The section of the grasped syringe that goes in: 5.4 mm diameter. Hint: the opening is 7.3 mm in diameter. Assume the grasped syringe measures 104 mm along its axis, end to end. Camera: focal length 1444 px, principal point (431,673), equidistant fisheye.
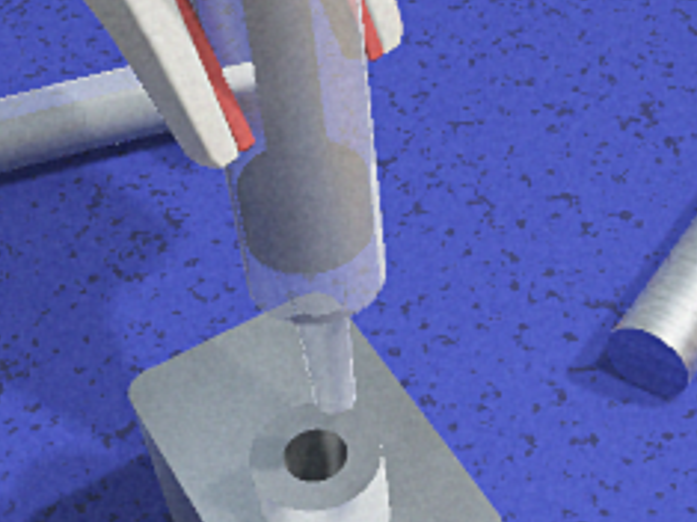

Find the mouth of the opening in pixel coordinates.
(315,455)
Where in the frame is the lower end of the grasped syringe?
(334,398)
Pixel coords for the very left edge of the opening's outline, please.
(283,461)
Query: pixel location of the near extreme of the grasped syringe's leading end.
(337,413)
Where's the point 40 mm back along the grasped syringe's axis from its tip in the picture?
(291,107)
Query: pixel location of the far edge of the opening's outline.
(311,429)
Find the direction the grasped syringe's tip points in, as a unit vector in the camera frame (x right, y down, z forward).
[0.04, 0.47, 0.88]
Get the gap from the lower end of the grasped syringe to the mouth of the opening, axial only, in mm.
9.8 mm
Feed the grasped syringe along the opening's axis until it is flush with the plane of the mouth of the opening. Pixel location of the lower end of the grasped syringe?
(343,451)
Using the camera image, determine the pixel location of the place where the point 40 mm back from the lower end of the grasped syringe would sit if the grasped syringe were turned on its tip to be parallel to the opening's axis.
(289,113)
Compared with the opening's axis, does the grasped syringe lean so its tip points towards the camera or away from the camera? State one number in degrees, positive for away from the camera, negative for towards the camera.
-1
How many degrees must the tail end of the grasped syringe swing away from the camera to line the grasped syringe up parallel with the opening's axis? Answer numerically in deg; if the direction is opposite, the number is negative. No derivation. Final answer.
-1
